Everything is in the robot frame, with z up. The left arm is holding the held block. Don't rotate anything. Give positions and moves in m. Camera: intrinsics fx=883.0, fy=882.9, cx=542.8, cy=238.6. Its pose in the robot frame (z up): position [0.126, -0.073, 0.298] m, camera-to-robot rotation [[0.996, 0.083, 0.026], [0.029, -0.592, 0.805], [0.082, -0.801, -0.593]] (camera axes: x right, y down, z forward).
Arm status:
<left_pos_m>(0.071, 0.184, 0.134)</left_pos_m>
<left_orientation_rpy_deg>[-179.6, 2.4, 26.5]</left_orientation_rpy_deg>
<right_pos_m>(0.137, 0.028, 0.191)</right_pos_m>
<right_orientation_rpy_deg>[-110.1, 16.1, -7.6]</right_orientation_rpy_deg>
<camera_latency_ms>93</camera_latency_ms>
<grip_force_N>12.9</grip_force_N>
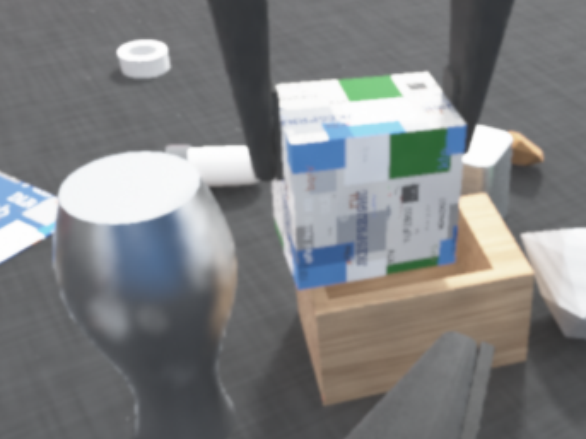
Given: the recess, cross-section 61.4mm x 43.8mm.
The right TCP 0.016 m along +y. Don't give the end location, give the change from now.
(0.000, 0.016, 0.000)

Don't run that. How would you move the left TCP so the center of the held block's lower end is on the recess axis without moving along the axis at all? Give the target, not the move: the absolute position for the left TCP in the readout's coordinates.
(0.082, 0.194, 0.134)
